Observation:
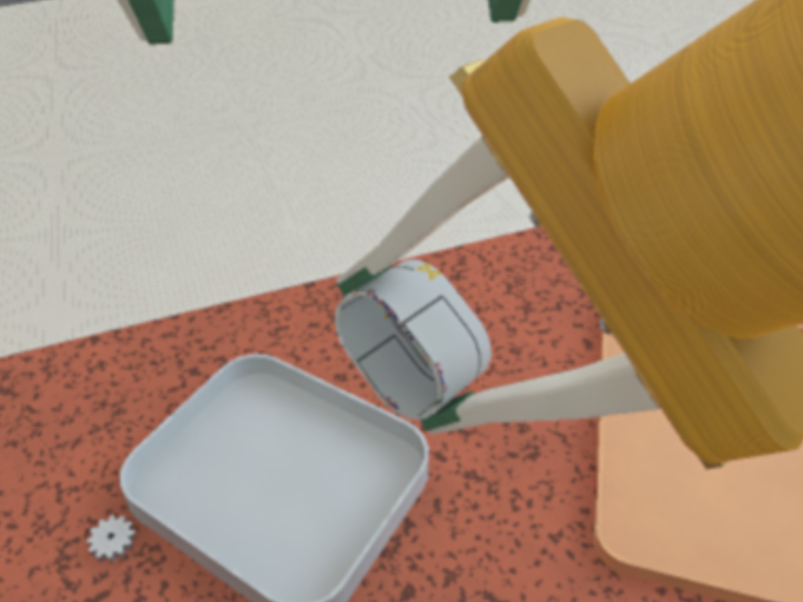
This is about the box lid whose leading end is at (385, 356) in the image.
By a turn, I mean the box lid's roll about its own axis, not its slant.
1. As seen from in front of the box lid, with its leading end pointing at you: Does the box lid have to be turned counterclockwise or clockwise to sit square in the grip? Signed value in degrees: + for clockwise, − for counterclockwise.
+8
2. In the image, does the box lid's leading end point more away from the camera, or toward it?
toward
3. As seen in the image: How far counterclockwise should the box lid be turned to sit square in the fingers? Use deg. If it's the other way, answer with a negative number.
-8
